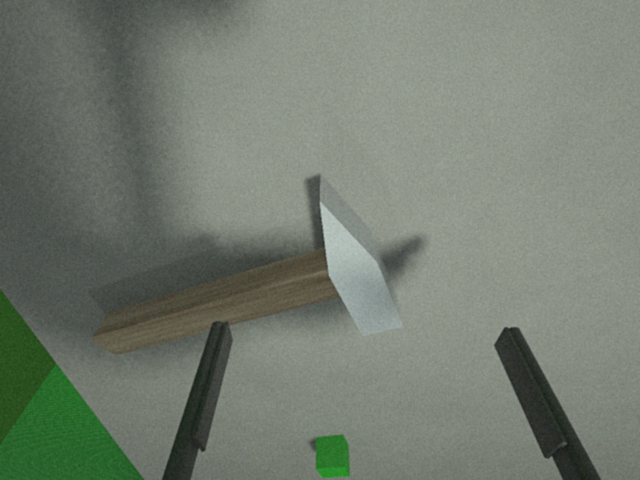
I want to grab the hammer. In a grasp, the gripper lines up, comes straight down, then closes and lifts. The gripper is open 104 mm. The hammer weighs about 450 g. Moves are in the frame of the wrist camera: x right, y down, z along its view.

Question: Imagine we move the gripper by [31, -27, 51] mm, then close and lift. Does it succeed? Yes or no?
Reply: Yes
